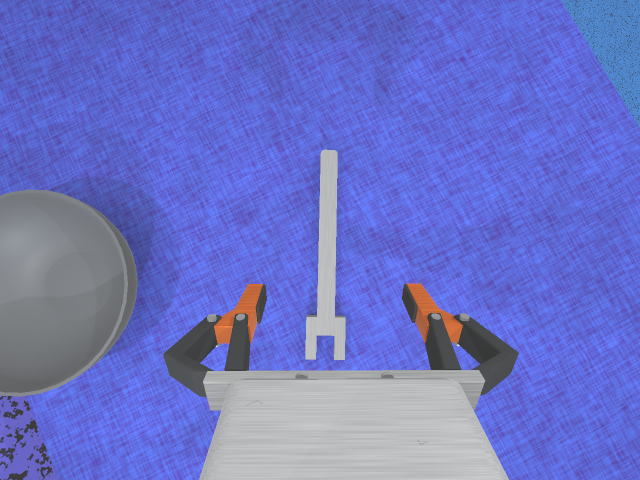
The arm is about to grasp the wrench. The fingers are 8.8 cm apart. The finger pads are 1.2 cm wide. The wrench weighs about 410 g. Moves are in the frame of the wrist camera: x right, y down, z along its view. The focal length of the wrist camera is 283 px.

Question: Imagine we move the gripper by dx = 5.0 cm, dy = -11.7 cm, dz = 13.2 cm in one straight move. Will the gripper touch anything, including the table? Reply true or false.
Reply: true
